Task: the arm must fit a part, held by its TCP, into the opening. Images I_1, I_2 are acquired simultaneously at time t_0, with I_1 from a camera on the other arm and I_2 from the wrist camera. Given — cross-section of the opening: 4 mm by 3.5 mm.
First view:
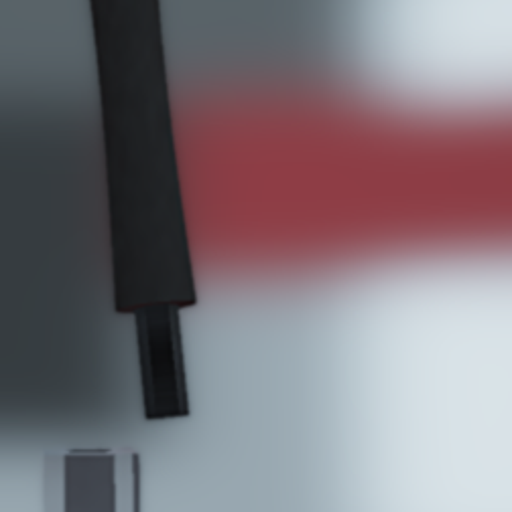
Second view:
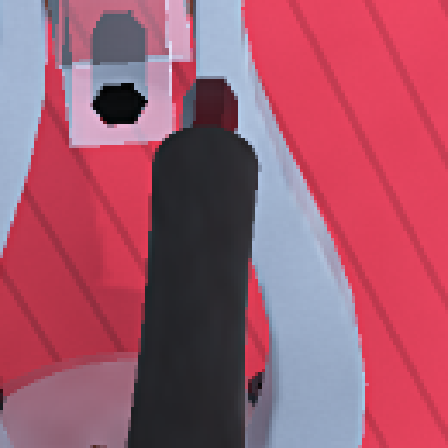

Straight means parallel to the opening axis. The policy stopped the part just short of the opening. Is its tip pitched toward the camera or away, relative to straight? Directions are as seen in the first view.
Its tip is pitched toward the camera.
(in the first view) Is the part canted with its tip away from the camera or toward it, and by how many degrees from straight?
Tip toward the camera, 6°
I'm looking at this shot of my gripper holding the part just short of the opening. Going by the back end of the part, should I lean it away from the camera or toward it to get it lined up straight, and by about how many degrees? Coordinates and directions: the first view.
Toward the camera, 6°
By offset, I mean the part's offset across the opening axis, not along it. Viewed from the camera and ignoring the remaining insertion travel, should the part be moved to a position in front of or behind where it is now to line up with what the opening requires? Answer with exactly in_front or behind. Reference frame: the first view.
in_front
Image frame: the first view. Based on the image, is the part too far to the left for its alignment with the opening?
No
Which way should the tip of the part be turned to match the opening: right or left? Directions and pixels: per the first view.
Left
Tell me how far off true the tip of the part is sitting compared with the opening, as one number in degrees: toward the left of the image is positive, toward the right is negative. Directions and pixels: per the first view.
-5°
